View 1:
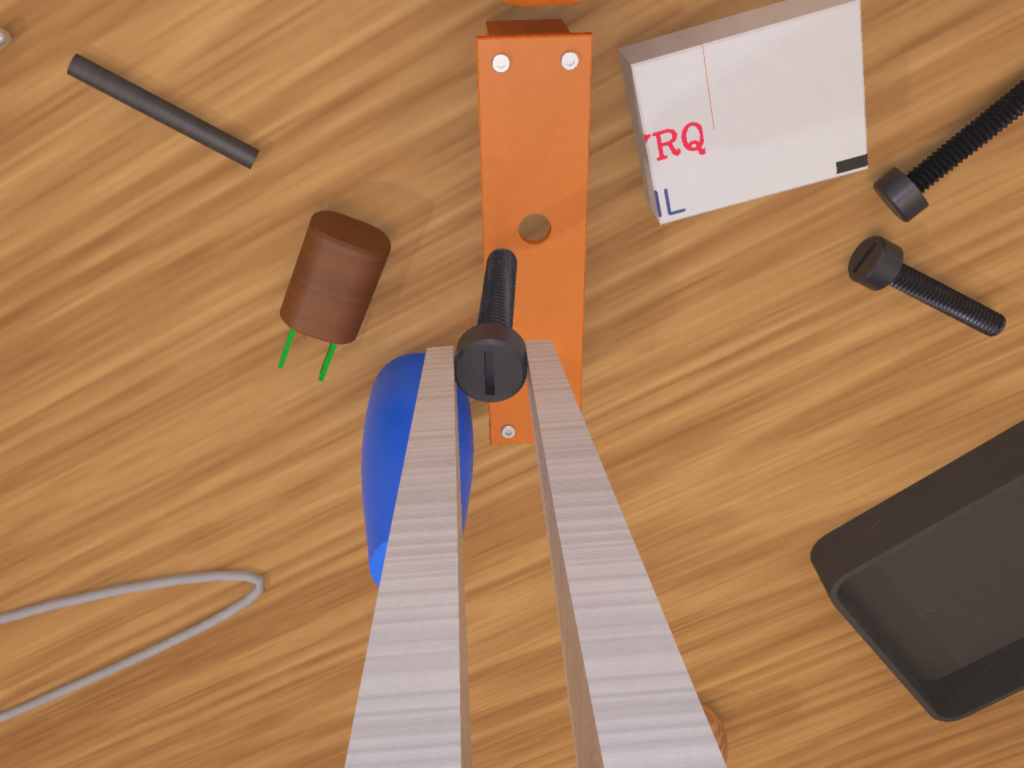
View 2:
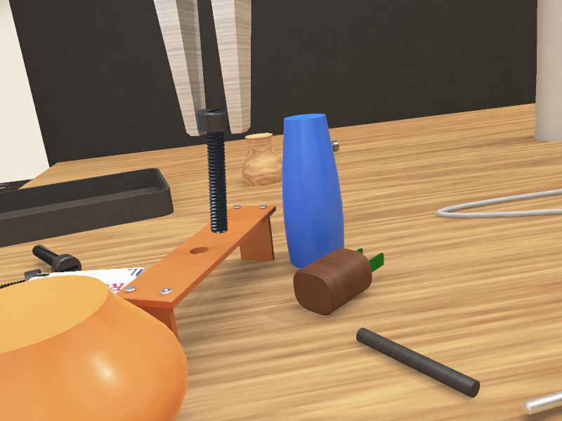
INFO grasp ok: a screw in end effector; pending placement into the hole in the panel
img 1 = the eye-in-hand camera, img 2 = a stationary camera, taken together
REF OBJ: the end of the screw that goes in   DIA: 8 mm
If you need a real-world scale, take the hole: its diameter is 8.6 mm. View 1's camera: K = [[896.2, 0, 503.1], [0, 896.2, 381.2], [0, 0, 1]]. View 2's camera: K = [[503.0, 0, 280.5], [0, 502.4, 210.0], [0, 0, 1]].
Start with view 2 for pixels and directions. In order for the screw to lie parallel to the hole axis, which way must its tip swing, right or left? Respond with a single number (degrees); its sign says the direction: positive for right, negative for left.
5
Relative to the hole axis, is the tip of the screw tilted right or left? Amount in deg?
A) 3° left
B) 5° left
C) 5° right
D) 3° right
B
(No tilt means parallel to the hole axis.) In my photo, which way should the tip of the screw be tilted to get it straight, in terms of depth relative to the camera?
Toward the camera
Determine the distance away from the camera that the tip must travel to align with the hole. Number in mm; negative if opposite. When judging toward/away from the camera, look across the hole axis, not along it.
0.0
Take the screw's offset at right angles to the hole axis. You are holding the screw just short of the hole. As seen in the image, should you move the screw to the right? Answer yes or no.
No
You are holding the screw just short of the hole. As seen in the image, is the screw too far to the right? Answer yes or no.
Yes
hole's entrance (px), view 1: x=534, y=229
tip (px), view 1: x=502, y=261
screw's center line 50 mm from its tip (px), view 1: x=490, y=362
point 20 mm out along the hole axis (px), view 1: x=542, y=260
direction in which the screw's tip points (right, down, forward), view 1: [0.05, -0.53, 0.85]
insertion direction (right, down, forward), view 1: [-0.06, -0.53, 0.85]
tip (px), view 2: x=219, y=230
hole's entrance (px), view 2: x=199, y=250
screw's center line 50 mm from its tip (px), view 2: x=214, y=121
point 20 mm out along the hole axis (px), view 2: x=192, y=209
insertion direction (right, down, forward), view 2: [0.10, 0.95, 0.29]
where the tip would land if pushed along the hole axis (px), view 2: x=221, y=246
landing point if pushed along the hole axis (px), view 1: x=500, y=249
